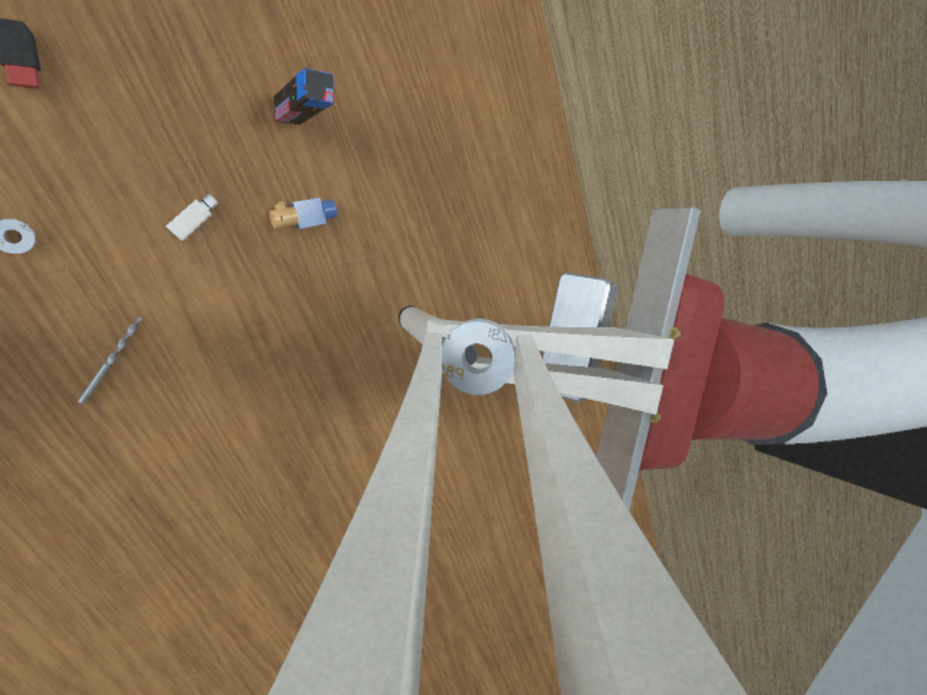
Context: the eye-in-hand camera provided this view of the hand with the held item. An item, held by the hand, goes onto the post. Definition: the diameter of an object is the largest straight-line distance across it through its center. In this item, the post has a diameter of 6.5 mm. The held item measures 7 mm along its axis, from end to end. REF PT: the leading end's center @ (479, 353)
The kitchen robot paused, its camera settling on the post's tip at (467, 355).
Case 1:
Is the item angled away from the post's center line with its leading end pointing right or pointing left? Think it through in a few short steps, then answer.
Leading end at (479, 353)
10 mm back along its center line: (475, 361)
If it were straight, that would be at (490, 360)
The difference has a component of 13.7 px left
At about 3.83 px/mm, that's 13.7 / 3.83 = 3.6 mm
Its back end leans asin(3.6 / 10) = 21° that way, so its leading end points right
Answer: right
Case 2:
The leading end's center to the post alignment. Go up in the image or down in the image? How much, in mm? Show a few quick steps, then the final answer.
Leading end at (479, 353), post at (467, 355)
Gap along the axis ≈ 3.4 mm
Pushed straight on, it lands at (476, 351)
Its miss has a component of 3.3 px up in the image
Scale that way ≈ 3.56 px/mm
Offset = 3.3 / 3.56 = 0.9 mm
Answer: down, 0.9 mm
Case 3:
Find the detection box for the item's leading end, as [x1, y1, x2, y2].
[444, 318, 515, 388]
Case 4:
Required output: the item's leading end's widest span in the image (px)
71 px
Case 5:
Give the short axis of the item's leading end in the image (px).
69 px
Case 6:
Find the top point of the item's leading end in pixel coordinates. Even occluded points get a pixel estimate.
(479, 318)
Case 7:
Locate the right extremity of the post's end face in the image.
(476, 355)
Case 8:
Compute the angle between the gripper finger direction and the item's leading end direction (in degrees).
18 degrees
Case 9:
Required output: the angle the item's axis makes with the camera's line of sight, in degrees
12 degrees
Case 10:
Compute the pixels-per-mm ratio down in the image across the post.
3.6
